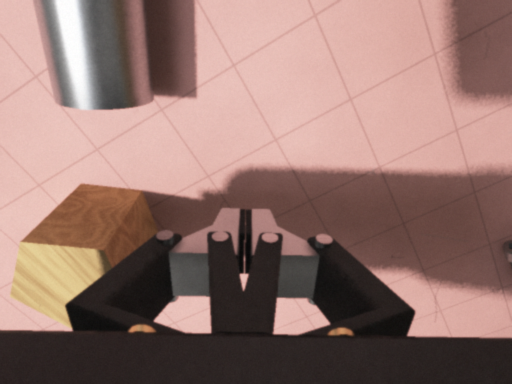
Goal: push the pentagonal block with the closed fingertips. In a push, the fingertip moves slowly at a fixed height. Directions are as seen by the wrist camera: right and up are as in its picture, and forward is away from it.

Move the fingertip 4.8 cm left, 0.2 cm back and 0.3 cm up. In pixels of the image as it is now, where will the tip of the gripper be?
(104, 220)

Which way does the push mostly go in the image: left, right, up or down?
left

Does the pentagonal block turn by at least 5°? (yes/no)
yes
